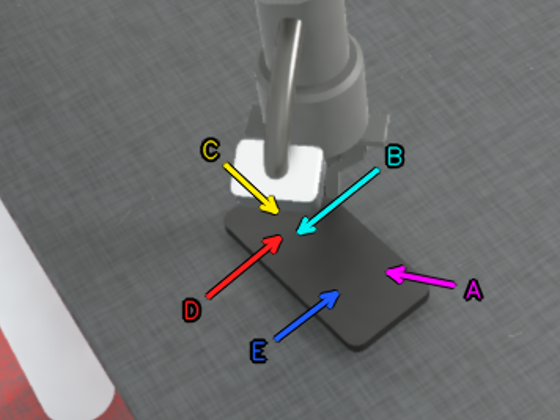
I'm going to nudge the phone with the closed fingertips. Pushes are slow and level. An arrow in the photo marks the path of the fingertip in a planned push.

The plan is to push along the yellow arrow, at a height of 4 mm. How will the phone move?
It slides along with almost no turn.
